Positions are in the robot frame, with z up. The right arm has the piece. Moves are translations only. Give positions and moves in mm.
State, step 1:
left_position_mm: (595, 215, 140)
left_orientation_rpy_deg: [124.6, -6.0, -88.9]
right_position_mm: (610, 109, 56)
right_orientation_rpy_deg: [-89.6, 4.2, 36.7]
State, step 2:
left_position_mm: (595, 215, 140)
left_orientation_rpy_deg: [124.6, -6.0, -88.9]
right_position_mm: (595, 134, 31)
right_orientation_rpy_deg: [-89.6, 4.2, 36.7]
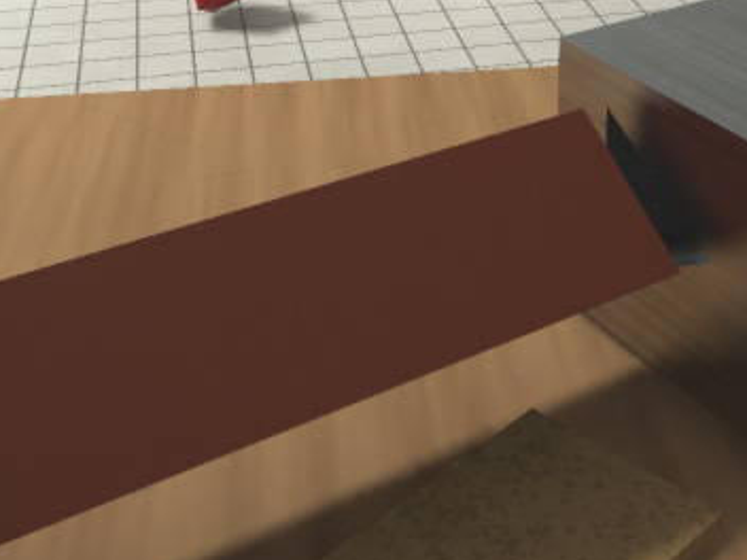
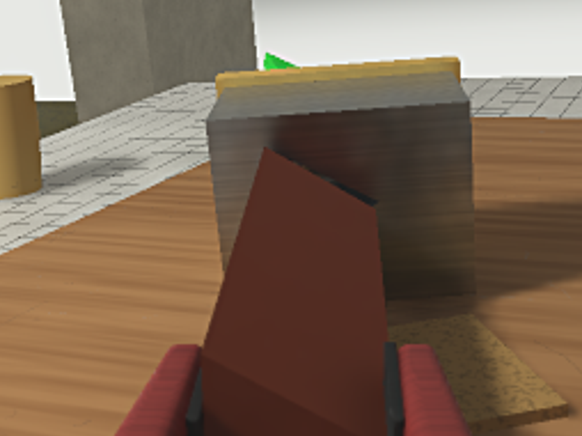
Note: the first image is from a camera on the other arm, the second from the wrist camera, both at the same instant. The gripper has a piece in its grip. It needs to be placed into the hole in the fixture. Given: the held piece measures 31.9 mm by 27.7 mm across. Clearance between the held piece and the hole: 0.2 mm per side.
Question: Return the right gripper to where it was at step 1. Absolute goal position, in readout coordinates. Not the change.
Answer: (610, 109, 56)
